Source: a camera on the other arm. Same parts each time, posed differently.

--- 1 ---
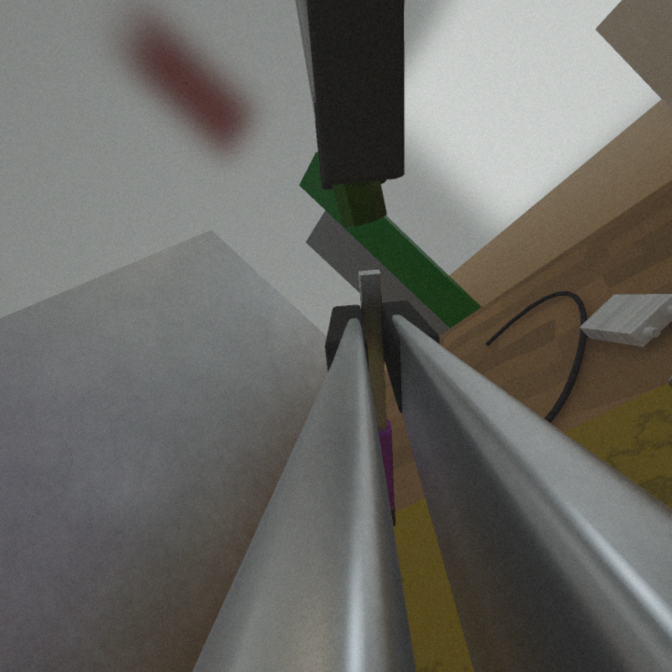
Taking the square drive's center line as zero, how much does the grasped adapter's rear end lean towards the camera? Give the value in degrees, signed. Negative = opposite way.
3

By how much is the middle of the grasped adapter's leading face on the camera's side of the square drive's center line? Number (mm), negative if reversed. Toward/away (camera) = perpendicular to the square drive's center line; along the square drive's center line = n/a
-4.5

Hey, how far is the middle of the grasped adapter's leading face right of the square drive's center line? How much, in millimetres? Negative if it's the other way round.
-0.3
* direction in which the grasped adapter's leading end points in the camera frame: [0.28, 0.87, 0.40]

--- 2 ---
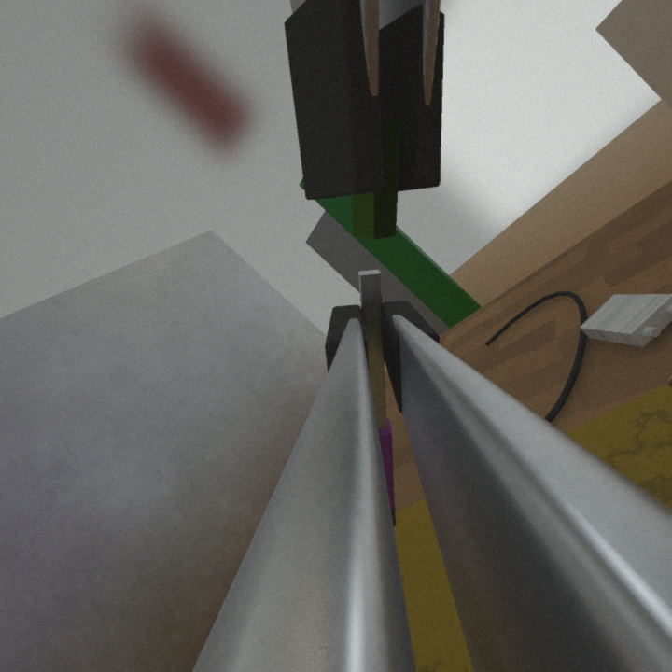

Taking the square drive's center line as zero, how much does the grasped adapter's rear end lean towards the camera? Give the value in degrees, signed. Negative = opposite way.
9

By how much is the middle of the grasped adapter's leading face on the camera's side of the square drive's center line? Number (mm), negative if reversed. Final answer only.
2.2

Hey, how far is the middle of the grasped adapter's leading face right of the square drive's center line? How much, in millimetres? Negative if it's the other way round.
2.1
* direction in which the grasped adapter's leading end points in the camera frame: [0.06, 0.85, 0.53]

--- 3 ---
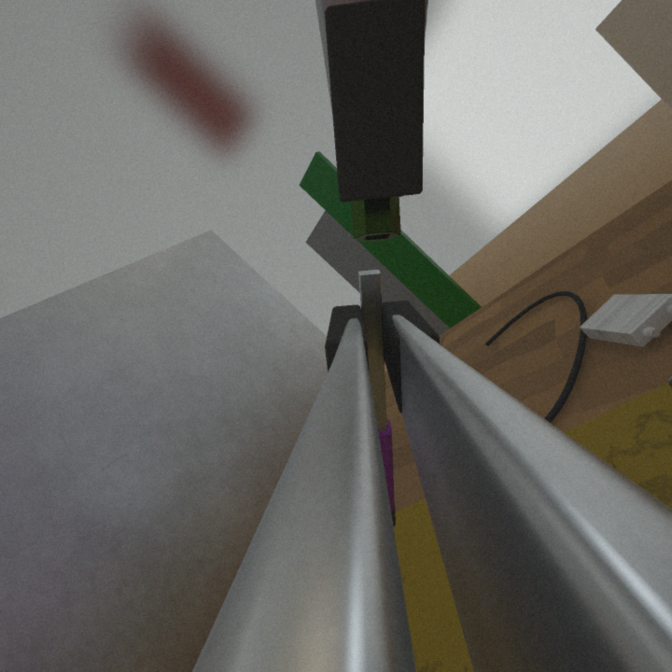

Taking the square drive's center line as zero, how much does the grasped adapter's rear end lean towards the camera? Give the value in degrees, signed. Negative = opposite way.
-16

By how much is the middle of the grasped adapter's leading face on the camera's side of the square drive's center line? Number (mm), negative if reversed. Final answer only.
2.1

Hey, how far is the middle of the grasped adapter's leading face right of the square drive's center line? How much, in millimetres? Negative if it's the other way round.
2.8
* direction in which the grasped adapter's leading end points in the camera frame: [0.08, 0.99, 0.11]

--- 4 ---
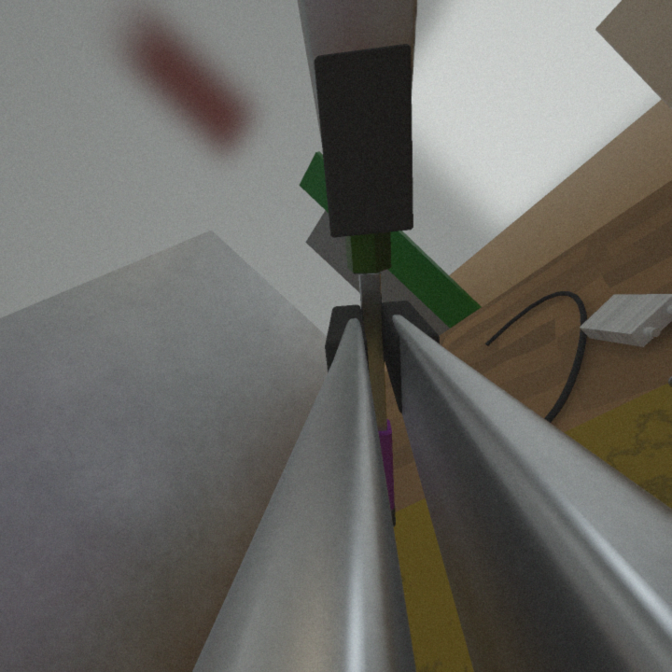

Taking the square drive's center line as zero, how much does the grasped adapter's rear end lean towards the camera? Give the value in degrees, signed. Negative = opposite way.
4

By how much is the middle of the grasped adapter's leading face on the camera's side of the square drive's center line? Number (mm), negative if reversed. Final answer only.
0.0

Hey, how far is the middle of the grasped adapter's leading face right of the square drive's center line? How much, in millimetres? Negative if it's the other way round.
0.0
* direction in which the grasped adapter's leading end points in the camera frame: [0.10, 0.89, 0.44]

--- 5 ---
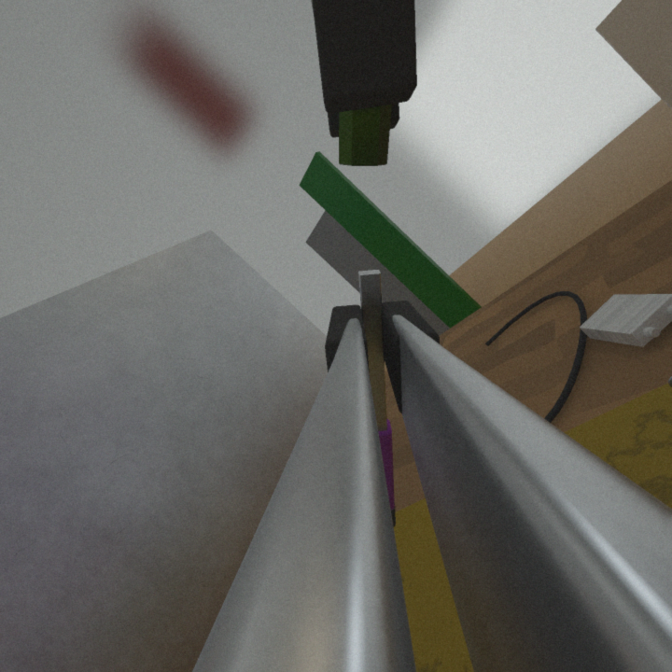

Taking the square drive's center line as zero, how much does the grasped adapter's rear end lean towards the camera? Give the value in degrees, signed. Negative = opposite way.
9

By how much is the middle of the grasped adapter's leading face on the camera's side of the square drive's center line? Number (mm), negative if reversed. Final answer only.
-3.7

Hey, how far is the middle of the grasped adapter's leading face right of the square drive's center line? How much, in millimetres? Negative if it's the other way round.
-0.1
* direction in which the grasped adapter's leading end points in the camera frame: [0.00, 0.85, 0.53]

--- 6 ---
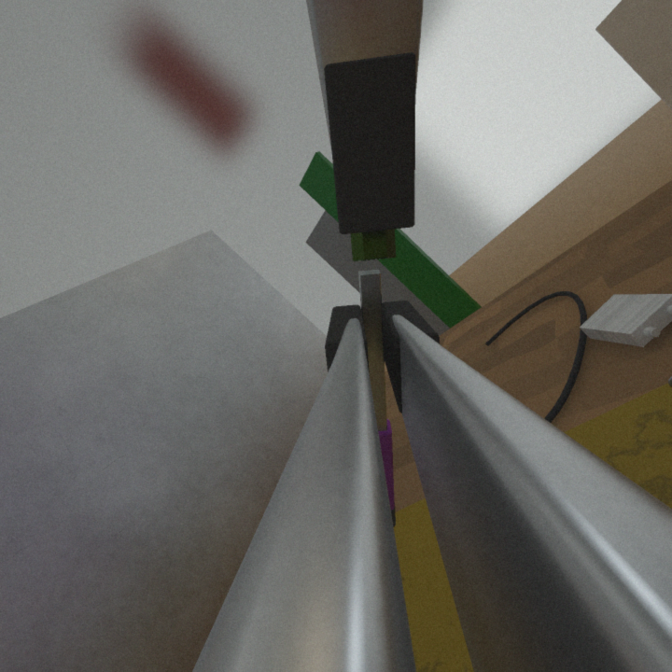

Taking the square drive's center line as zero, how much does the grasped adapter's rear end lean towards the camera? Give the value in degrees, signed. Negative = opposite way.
-10

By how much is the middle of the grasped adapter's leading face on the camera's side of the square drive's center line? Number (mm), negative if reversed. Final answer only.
-4.1

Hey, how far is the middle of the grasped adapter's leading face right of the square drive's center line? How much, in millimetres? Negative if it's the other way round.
1.8
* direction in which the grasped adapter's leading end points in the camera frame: [0.10, 0.97, 0.21]

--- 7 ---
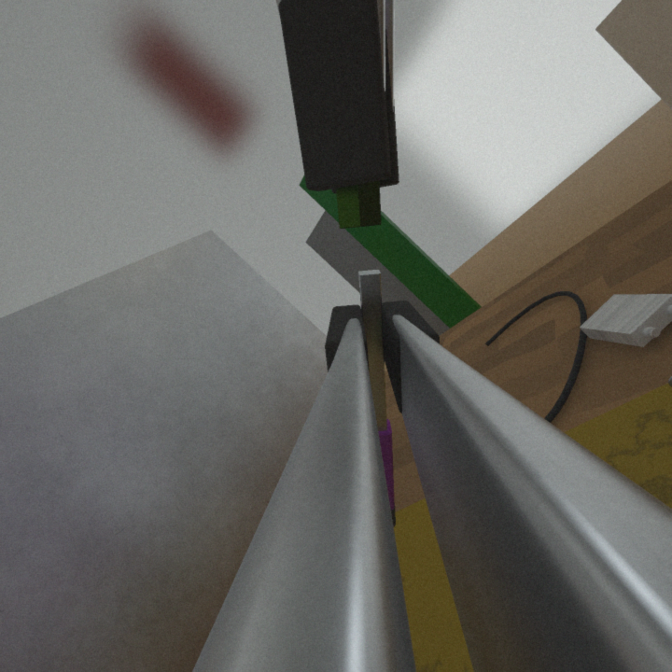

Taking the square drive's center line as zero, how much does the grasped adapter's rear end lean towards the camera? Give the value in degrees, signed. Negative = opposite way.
-3

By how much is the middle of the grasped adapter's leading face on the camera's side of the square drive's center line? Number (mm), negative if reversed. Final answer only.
0.0

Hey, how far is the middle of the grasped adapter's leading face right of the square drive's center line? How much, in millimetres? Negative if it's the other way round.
-1.8
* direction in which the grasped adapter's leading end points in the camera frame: [0.09, 0.94, 0.33]

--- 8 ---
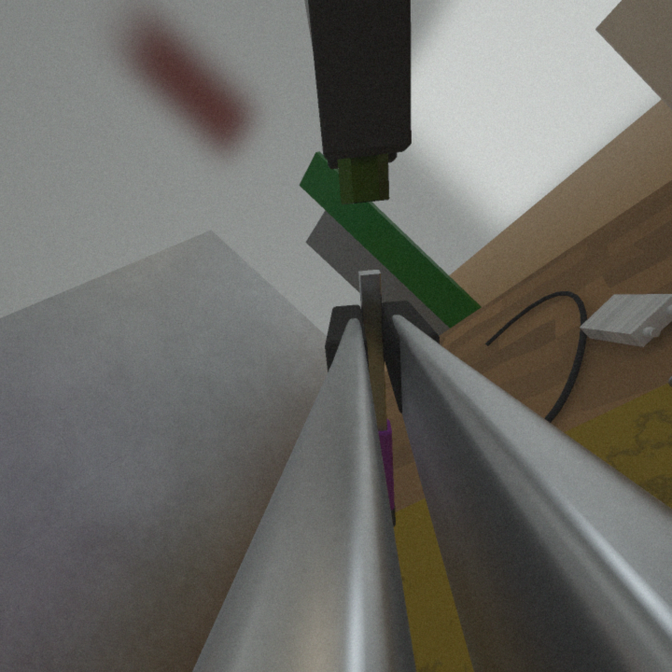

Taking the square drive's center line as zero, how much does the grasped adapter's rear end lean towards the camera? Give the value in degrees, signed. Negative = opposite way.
0

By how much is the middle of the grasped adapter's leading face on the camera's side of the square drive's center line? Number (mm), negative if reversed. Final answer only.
0.0

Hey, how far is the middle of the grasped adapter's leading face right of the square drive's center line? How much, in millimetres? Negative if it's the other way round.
0.0
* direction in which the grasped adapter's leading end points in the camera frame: [0.10, 0.92, 0.38]
